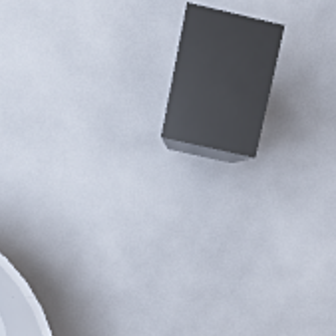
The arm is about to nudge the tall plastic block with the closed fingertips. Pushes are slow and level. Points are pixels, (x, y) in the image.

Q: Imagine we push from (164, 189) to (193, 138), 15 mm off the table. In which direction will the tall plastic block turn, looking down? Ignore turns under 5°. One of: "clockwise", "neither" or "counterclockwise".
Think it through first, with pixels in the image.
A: In the image, it goes mostly up.
The center of mass is at (214, 100). Projected to the push's height, it's at (210, 109).
The push's line passes through the center of mass.
Pushing up, through the center of mass, slides it with almost no turn.
Answer: neither
